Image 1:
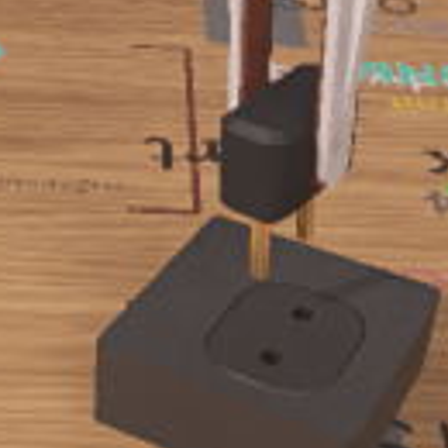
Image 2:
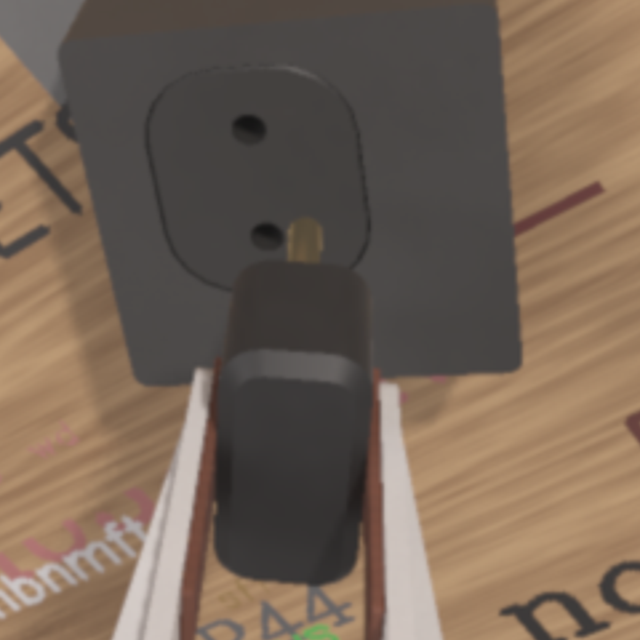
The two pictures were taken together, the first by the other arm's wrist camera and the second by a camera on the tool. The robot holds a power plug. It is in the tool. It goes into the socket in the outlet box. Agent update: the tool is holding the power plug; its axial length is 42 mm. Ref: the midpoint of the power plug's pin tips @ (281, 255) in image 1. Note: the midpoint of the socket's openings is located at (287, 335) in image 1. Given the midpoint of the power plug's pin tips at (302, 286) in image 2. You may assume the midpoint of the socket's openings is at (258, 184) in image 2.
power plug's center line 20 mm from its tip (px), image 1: (286, 182)
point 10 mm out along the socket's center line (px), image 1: (292, 300)
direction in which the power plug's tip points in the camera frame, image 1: [0.00, 0.79, 0.62]
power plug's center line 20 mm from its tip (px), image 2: (296, 371)
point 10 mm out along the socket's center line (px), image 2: (250, 221)
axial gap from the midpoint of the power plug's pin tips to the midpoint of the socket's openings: 15 mm
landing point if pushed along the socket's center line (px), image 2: (310, 227)
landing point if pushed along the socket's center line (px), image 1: (274, 307)
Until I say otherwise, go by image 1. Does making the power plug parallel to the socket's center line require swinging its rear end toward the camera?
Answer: no
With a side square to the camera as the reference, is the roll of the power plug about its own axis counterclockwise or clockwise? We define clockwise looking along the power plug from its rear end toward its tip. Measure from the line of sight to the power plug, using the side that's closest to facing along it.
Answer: clockwise
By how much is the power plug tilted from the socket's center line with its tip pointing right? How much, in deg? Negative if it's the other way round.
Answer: +3.6
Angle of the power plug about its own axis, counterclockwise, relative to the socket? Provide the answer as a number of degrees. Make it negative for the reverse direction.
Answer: -10.3
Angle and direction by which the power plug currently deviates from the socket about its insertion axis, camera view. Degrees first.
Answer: 10.3° clockwise
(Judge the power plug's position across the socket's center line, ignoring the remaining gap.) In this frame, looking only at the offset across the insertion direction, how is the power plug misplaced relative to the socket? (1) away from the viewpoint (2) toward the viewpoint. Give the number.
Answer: 1
